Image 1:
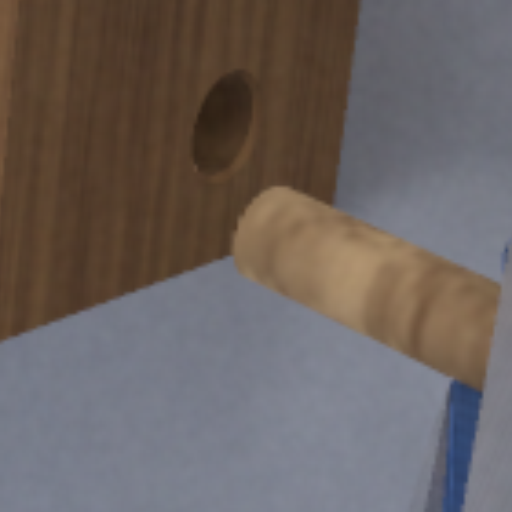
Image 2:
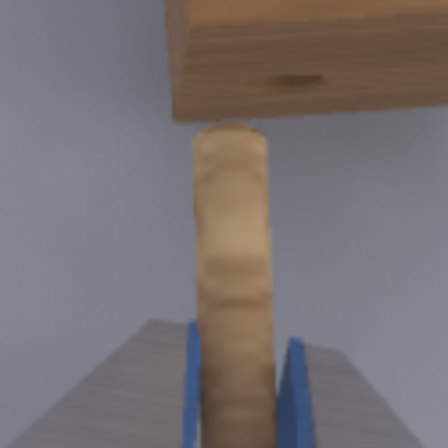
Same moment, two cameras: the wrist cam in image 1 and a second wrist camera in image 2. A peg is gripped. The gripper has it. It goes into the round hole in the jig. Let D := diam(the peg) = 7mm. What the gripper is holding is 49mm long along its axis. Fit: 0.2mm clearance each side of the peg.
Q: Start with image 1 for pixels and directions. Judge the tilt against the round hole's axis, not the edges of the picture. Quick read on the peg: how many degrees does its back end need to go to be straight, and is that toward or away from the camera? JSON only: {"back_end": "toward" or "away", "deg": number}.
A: {"back_end": "away", "deg": 5}
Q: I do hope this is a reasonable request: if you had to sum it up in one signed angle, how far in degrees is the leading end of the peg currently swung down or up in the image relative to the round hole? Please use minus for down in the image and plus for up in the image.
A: +5°
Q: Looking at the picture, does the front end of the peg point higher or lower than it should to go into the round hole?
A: higher
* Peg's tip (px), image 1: [255, 226]
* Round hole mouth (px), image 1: [227, 126]
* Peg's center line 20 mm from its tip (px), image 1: [479, 332]
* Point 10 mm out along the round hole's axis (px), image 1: [345, 163]
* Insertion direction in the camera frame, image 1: [-0.87, -0.24, 0.42]
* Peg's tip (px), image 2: [228, 130]
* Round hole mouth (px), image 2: [285, 84]
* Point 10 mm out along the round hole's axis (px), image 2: [294, 187]
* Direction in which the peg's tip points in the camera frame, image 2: [-0.03, -0.96, 0.27]
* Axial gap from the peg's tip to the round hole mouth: 4 mm
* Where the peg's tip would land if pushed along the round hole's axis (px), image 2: [225, 85]
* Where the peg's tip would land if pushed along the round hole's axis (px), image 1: [205, 210]
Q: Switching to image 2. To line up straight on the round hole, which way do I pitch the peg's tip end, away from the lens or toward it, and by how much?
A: Toward the lens, 7°
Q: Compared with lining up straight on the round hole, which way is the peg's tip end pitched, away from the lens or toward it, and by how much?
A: Away from the lens, 7°
